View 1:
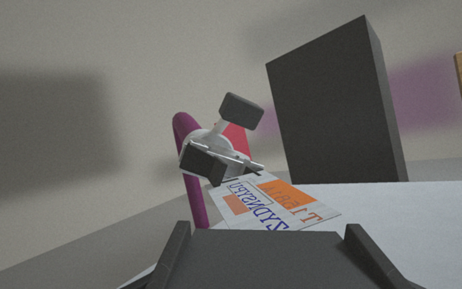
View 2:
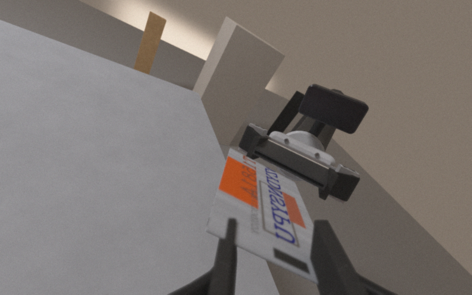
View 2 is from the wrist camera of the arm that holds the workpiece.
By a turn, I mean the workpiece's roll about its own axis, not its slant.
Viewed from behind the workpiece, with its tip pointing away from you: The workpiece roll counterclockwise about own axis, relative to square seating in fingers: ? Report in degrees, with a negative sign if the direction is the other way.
-29

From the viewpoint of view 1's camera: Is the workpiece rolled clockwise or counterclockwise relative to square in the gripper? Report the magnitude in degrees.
Counterclockwise, 29 degrees

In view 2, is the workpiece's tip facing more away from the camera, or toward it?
Away

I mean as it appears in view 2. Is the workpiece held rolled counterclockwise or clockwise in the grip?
Clockwise

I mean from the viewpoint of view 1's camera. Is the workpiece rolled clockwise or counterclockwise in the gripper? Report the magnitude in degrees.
Counterclockwise, 29 degrees
